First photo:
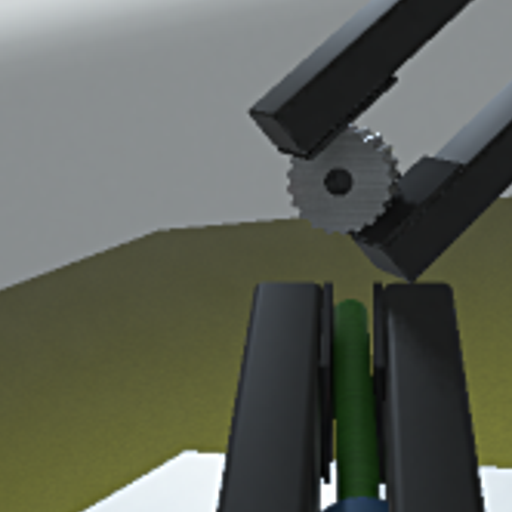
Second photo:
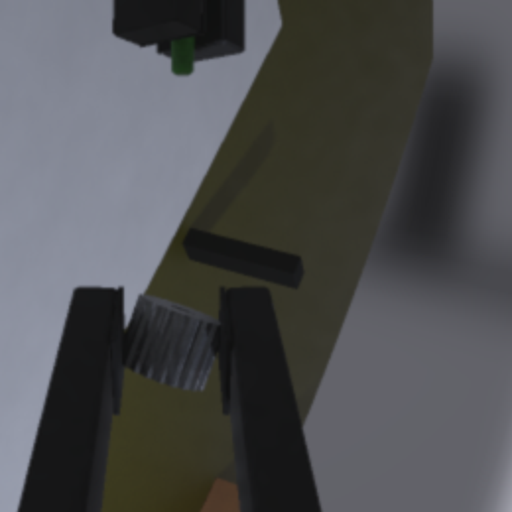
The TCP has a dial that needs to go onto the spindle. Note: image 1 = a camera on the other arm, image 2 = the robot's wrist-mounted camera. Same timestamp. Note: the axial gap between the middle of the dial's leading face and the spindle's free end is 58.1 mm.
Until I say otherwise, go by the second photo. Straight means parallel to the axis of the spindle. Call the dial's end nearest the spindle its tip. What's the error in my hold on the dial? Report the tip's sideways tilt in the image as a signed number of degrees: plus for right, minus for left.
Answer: 20°
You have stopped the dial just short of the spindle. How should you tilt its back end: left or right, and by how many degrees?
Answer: Right, 20°
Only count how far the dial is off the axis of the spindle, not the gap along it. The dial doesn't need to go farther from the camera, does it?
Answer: No, it doesn't.
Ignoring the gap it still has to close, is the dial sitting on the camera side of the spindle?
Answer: No
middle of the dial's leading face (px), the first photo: (338, 181)
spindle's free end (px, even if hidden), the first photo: (350, 312)
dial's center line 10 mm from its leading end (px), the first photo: (346, 177)
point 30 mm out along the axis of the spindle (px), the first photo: (346, 235)
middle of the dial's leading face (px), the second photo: (183, 309)
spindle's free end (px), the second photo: (182, 74)
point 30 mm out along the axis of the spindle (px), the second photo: (182, 194)
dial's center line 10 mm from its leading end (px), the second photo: (169, 347)
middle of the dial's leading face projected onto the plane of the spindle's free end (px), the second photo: (182, 75)
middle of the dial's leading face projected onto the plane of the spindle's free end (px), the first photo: (343, 316)
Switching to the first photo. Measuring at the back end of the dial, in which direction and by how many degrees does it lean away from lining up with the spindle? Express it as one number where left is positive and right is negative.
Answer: -9°
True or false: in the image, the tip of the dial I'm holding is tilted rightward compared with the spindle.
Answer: False
